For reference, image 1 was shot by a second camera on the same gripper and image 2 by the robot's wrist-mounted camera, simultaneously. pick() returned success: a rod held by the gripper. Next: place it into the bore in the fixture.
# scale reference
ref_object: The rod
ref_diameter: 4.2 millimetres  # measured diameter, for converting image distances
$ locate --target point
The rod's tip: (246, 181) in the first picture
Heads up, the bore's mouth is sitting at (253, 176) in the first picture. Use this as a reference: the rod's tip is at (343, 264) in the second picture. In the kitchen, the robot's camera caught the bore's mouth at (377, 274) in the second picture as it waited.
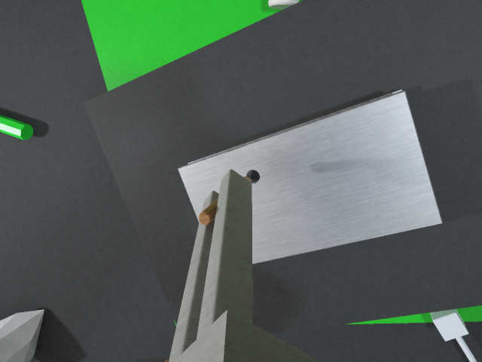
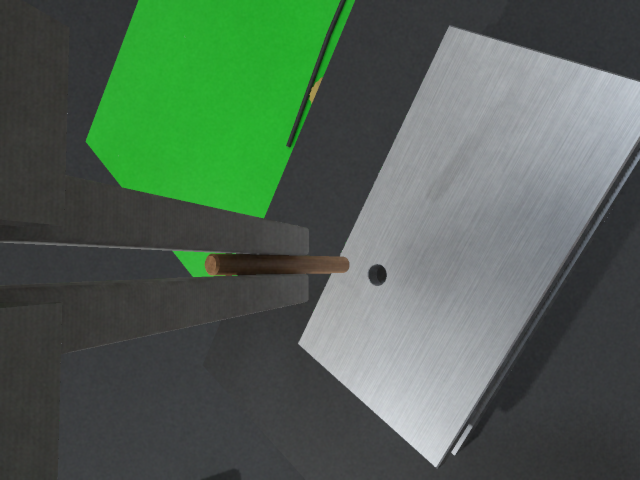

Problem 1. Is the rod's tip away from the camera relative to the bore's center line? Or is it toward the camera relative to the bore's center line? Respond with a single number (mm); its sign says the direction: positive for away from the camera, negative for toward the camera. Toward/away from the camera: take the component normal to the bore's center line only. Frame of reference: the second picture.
0
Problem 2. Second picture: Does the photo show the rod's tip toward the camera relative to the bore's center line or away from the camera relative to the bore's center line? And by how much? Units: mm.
0 mm
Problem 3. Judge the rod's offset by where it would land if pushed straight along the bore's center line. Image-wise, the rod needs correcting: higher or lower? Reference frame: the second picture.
Lower
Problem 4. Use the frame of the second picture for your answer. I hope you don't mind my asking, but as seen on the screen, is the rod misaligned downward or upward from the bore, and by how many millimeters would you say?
Upward, 3 mm
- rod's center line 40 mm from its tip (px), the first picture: (209, 214)
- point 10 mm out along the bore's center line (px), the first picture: (246, 182)
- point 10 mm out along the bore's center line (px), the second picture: (357, 275)
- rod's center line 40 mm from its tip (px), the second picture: (225, 264)
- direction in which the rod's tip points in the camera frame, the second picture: [0.61, 0.04, 0.79]
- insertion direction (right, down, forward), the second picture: [0.61, 0.04, 0.79]
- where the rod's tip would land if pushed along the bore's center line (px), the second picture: (376, 264)
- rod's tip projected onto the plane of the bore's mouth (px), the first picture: (256, 171)
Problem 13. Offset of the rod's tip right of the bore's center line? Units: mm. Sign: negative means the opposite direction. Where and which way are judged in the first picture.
2
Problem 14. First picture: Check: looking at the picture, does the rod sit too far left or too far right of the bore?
Too far right
